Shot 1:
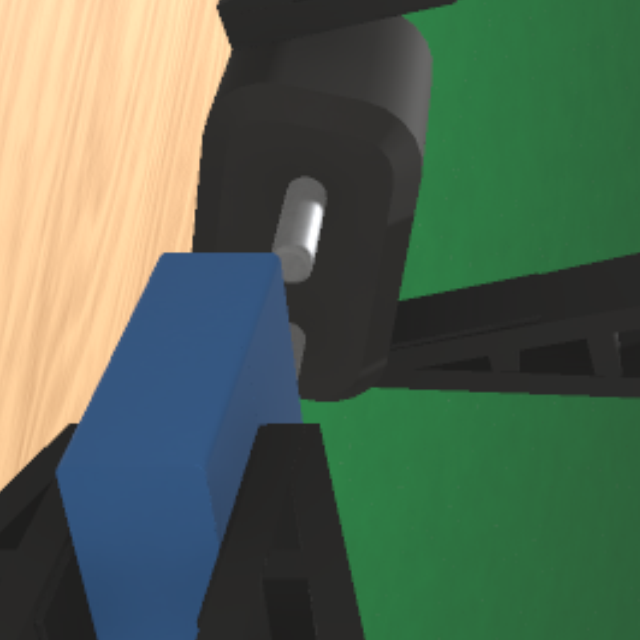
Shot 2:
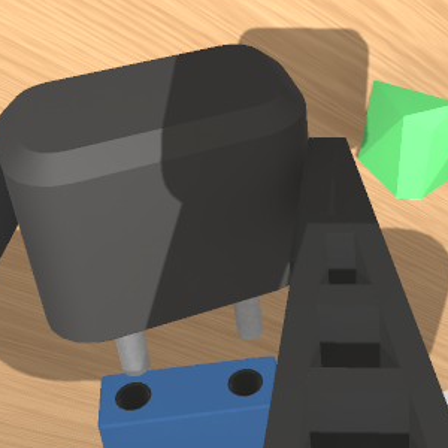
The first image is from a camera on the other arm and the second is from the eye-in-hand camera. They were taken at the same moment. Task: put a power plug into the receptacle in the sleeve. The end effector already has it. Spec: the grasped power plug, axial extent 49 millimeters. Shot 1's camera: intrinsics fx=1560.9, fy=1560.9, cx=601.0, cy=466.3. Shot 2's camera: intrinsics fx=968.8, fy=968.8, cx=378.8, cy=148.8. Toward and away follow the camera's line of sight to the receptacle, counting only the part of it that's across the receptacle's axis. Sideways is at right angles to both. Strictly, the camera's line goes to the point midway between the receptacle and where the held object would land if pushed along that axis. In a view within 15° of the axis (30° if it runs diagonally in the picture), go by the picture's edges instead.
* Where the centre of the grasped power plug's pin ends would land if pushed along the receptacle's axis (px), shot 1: (260, 403)

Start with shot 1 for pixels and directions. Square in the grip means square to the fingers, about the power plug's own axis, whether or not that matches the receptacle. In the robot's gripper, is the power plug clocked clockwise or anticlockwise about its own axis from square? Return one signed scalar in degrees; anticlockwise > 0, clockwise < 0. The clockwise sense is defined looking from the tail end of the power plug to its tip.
25
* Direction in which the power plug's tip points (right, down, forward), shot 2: [0.02, 0.82, 0.57]
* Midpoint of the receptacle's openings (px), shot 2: (189, 389)
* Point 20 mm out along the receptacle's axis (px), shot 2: (177, 307)
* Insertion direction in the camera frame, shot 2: [-0.02, 0.80, 0.60]
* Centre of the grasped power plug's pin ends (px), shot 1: (279, 344)
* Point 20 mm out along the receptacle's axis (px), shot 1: (275, 288)
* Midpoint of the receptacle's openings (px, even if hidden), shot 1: (241, 387)
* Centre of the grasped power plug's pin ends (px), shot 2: (194, 350)

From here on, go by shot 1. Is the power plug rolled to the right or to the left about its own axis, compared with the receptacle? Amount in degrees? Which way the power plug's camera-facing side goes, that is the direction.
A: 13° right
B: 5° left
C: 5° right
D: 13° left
A

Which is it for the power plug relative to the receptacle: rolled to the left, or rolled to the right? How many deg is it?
Right, 13°

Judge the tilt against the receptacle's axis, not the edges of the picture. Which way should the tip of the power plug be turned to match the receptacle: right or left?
Left

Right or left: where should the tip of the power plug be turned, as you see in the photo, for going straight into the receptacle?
left
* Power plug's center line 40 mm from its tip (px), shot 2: (158, 149)
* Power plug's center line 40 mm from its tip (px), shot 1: (318, 171)

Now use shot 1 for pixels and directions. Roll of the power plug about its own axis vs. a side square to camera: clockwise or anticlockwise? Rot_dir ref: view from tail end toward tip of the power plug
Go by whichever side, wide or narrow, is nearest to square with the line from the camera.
Clockwise

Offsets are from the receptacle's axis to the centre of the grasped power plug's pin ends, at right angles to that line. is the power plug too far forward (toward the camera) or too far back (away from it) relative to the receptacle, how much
too far back, 1.2 mm

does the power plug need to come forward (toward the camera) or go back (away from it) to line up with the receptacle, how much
forward, 1.2 mm
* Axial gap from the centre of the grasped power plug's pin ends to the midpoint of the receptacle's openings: 11.4 mm
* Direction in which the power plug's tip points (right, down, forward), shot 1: [0.04, 0.61, -0.79]
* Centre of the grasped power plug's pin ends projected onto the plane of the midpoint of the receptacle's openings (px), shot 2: (201, 395)

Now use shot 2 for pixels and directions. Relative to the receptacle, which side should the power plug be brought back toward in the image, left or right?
Left
